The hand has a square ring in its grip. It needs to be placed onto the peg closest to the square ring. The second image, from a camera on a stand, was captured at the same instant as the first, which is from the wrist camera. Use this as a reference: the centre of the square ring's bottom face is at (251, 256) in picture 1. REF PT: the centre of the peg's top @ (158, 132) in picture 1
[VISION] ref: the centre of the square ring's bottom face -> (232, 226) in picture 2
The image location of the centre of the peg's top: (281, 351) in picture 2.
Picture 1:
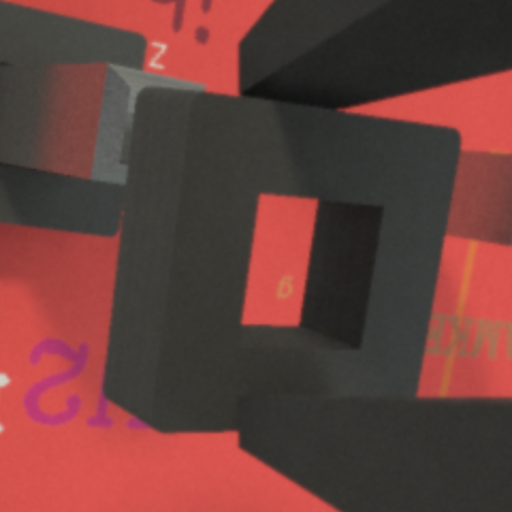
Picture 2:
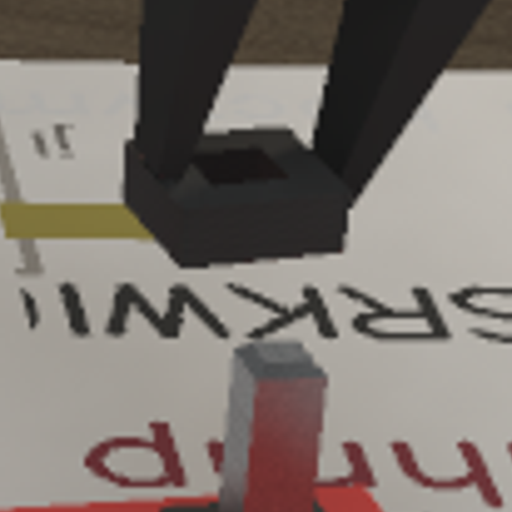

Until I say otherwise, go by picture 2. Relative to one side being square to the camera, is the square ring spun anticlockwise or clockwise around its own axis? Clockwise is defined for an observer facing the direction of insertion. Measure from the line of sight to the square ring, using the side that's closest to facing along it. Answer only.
Anticlockwise
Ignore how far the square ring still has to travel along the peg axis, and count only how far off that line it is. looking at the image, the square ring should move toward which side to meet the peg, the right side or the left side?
the right side
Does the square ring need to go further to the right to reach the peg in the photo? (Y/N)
Y
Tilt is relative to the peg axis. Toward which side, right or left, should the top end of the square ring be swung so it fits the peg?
right
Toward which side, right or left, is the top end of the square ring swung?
left
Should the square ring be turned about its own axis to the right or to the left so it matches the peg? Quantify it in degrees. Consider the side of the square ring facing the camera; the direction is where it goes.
3° left
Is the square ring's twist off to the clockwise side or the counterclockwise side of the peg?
counterclockwise
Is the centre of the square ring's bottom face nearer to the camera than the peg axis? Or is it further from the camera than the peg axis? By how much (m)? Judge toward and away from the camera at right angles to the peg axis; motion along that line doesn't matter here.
0.0031 m nearer
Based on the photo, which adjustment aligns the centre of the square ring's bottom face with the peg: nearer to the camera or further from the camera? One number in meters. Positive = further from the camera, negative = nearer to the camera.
0.0031
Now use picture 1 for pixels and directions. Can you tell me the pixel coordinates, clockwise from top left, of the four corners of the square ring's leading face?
(135, 83), (394, 120), (348, 399), (98, 401)
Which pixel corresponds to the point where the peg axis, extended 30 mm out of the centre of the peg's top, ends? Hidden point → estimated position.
(370, 151)
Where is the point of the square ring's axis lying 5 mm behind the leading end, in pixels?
(288, 267)
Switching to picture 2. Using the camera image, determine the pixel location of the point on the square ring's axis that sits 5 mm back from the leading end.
(234, 189)
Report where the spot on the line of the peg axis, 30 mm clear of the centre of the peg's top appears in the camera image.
(304, 131)
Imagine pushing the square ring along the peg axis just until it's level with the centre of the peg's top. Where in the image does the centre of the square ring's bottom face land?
(220, 355)
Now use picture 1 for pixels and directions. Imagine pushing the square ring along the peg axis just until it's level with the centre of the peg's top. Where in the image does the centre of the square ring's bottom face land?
(145, 229)
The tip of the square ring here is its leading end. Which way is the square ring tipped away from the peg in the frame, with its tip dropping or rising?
rising
